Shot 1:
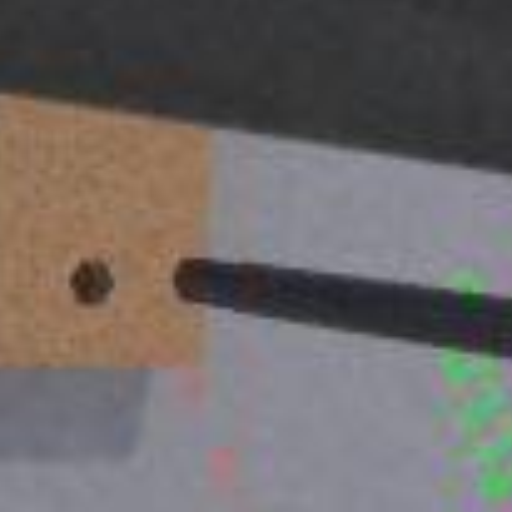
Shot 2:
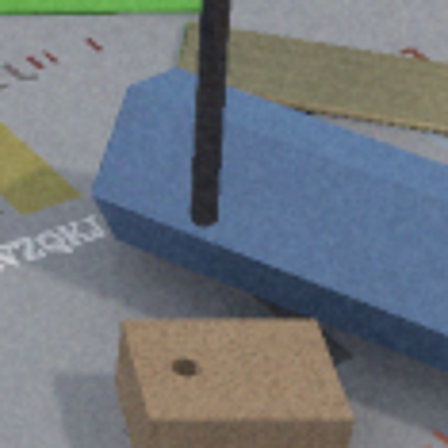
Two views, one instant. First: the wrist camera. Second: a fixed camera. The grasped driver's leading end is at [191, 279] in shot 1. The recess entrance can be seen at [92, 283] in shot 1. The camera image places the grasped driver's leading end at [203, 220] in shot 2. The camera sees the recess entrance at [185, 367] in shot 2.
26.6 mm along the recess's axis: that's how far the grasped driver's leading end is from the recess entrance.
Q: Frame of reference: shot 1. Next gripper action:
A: Tilt the grasped driver's back end 3.7° up in the image and 2.7° toward the camera, pivoting on its leading end. Shift the grasped driver 0.8 mm away from the camera. Then guide it straight in.
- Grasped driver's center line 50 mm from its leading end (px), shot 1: [503, 327]
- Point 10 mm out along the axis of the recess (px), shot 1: [129, 283]
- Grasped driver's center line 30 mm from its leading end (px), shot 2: [212, 55]
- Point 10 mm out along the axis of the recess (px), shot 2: [191, 314]
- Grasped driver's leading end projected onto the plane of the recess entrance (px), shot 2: [186, 363]
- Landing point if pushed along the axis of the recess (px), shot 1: [84, 279]

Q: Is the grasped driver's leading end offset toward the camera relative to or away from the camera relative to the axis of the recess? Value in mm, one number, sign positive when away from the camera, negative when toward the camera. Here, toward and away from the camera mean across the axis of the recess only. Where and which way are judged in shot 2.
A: 0.9
